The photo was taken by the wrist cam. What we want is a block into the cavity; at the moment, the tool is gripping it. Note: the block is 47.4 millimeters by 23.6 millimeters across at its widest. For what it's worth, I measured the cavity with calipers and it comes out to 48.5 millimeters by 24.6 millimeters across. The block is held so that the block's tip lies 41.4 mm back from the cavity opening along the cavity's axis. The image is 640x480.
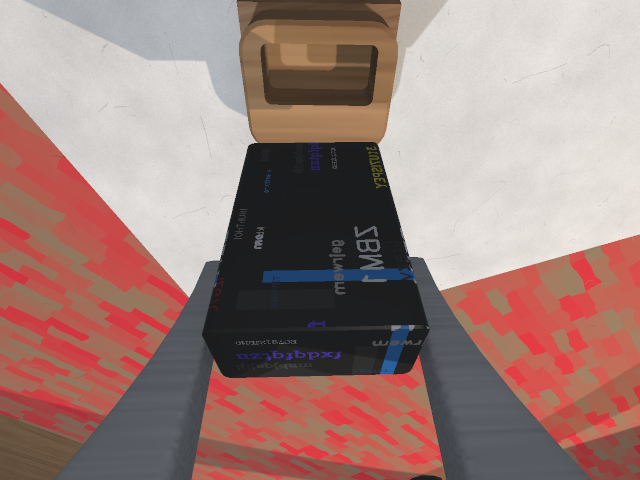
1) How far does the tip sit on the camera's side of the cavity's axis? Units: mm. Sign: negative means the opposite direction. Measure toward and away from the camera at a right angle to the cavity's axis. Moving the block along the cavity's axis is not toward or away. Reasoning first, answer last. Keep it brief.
Tip at (313,169), cavity at (319,76)
Gap along the axis ≈ 41.4 mm
Pushed straight in, it lands at (314,122)
Its miss has a component of 46.2 px away from the camera
Scale that way ≈ 2.25 px/mm
Offset = 46.2 / 2.25 = 20.5 mm
So: -20.5
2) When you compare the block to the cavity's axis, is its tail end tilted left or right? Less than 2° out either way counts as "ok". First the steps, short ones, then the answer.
Tip at (313,169)
50 mm back along its center line: (315,272)
If it were straight, that would be at (311,267)
The difference has a component of 4.4 px right
At about 3.63 px/mm, that's 4.4 / 3.63 = 1.2 mm
Its tail end leans asin(1.2 / 50) = 1° that way, so its tip points left
So: ok
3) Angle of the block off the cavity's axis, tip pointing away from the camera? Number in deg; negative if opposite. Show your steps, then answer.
If it were straight, the block would be seen about 32° from end-on
It's seen about 34° from end-on
Its tail end leans 34 - 32 = 2° away from the camera, so its tip points towards the camera
So: -2
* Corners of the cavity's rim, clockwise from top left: (259,43), (379,45), (371,106), (265,104)
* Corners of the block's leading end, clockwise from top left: (248,143), (377,142), (370,192), (256,194)
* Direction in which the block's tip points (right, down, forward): [-0.02, -0.72, 0.70]
